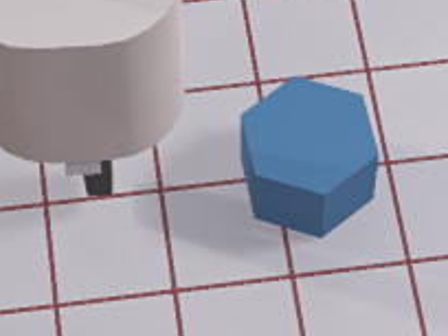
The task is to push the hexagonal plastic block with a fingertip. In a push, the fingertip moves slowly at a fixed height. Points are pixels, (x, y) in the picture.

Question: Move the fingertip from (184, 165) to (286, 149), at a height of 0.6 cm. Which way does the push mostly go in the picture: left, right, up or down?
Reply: right

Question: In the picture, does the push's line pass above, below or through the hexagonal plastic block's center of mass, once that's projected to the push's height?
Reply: Above it

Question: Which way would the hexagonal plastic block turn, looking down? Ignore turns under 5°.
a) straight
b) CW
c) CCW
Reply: b
